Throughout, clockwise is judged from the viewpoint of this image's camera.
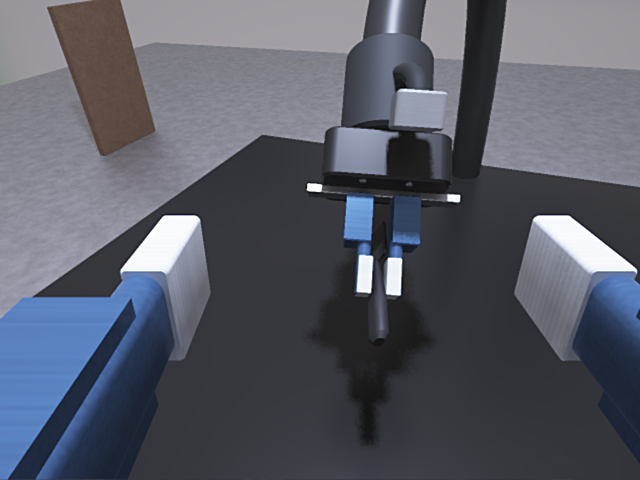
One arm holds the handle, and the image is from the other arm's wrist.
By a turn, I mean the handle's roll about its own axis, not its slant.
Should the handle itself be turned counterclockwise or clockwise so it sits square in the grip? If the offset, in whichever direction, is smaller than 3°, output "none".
Counterclockwise
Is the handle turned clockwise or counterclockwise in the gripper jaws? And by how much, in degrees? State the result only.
25° clockwise
